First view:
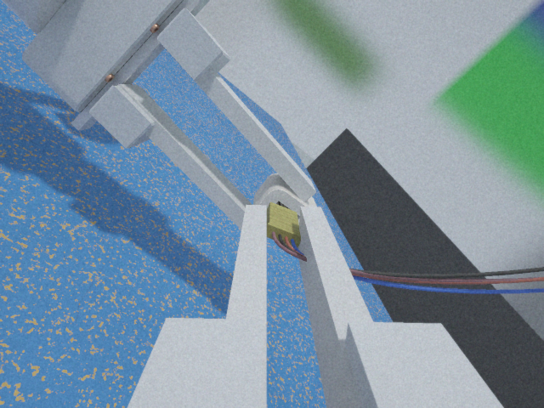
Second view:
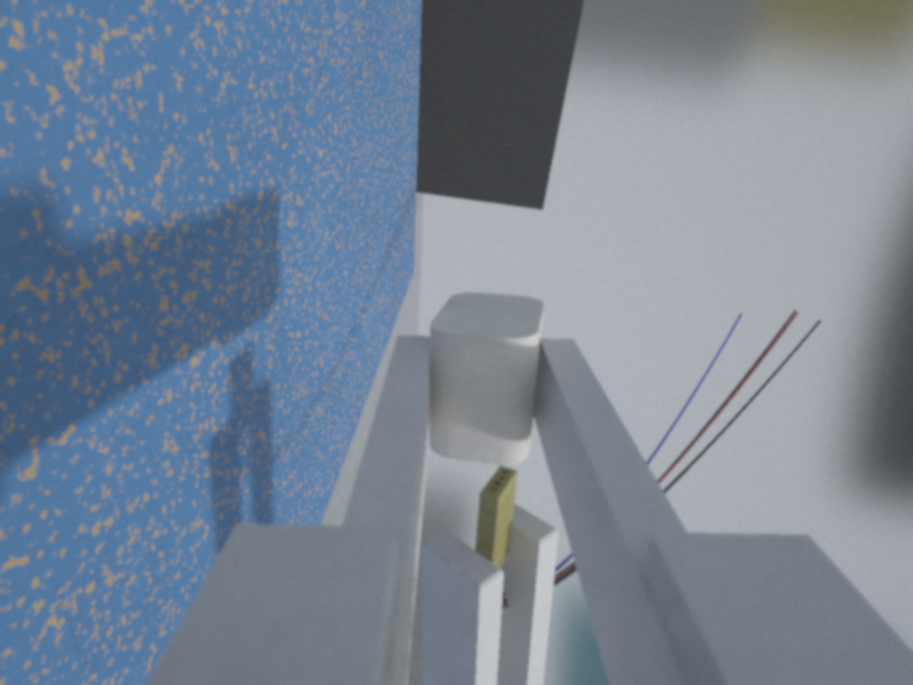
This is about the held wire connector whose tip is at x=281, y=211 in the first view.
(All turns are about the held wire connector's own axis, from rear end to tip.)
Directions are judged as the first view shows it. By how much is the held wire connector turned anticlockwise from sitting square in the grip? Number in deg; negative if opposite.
-21
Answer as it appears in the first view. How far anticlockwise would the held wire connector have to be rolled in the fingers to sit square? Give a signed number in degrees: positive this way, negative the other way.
21
